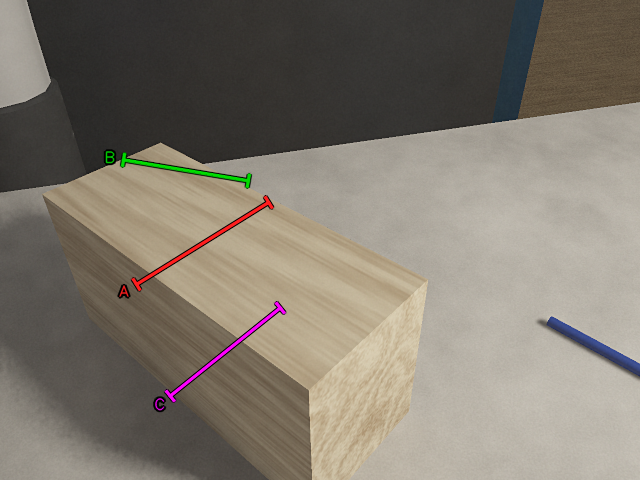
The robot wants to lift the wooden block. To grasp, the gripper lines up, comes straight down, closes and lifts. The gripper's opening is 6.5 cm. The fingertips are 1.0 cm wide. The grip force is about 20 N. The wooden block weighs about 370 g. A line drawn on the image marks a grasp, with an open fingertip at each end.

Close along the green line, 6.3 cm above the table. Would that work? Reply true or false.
false
